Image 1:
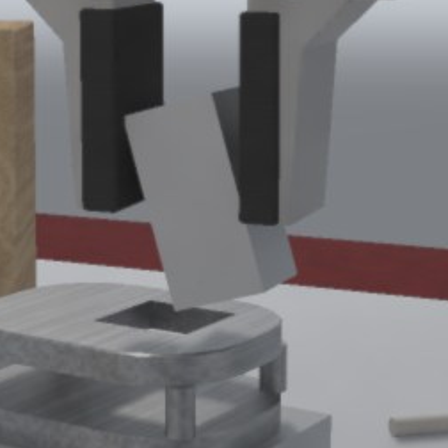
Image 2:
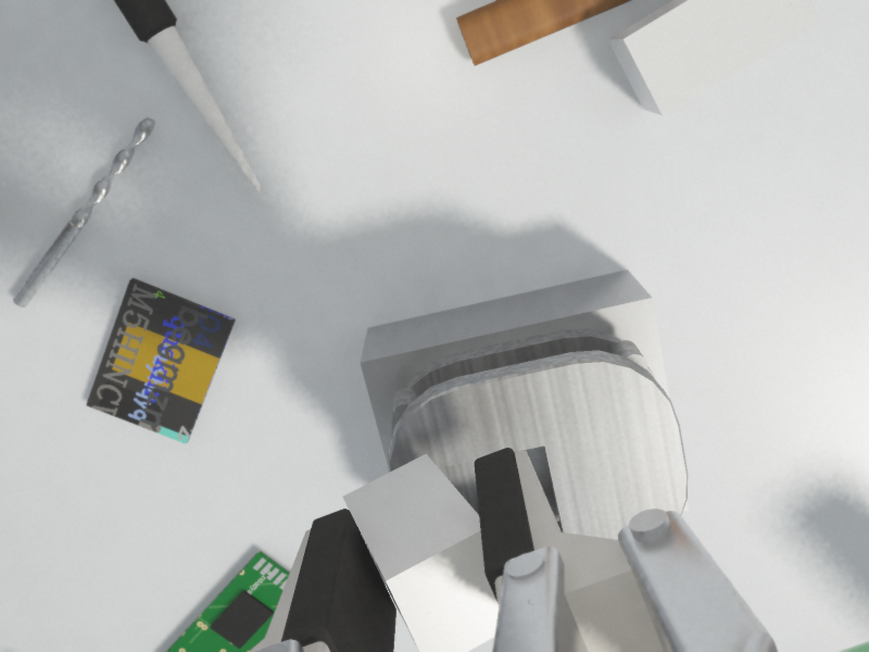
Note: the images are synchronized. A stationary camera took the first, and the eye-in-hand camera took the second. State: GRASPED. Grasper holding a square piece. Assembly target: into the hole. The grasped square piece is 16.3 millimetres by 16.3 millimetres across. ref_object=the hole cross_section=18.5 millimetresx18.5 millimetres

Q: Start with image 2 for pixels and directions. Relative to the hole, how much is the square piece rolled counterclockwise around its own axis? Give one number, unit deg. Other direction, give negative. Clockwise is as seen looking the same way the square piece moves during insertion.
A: 9

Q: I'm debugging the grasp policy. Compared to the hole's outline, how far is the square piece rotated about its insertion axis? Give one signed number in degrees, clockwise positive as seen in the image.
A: -9°

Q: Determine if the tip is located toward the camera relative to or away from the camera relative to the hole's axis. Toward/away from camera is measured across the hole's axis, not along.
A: toward

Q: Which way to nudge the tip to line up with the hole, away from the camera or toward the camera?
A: away

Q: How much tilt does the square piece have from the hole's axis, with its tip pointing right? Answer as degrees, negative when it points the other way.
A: -16

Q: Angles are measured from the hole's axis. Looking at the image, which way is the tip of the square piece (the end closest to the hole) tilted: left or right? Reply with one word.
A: left

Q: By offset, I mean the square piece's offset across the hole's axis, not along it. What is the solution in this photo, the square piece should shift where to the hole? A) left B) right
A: B

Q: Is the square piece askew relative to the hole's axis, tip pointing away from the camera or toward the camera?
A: away

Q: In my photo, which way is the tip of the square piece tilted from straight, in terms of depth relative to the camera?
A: Away from the camera
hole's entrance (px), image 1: (165, 317)
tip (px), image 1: (236, 292)
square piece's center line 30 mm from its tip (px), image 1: (190, 118)
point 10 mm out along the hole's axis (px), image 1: (165, 262)
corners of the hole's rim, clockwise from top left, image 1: (92, 320), (150, 300), (237, 313), (182, 336)
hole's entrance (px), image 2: (505, 501)
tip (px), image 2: (402, 513)
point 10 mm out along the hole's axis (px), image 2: (509, 527)
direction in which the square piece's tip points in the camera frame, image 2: [-0.27, -0.18, 0.94]
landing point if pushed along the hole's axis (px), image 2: (403, 492)
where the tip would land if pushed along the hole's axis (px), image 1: (236, 339)
